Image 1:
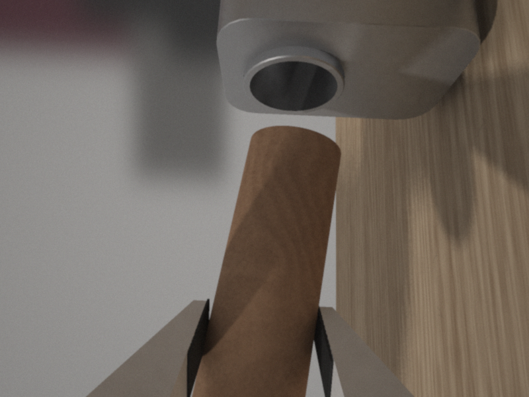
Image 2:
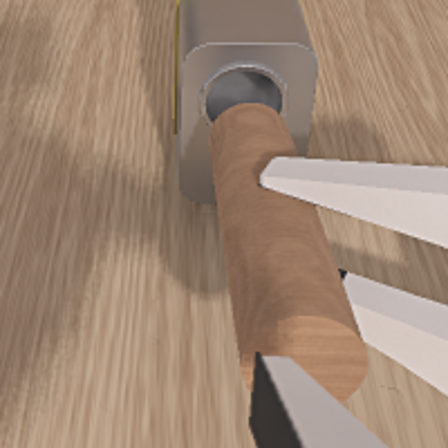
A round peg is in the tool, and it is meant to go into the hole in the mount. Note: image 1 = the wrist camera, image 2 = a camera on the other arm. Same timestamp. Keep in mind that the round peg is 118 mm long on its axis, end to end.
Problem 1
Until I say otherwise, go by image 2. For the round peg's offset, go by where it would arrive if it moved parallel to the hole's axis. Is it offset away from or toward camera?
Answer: Away

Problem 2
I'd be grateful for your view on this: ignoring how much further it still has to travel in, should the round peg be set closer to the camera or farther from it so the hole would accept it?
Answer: closer

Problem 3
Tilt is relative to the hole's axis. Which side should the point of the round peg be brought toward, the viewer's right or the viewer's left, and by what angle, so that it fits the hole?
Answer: The viewer's right, 2°

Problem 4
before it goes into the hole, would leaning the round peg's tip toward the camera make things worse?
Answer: no

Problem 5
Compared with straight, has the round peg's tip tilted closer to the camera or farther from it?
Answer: Farther from the camera.

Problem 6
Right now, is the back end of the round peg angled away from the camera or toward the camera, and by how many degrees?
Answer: Toward the camera, 8 degrees
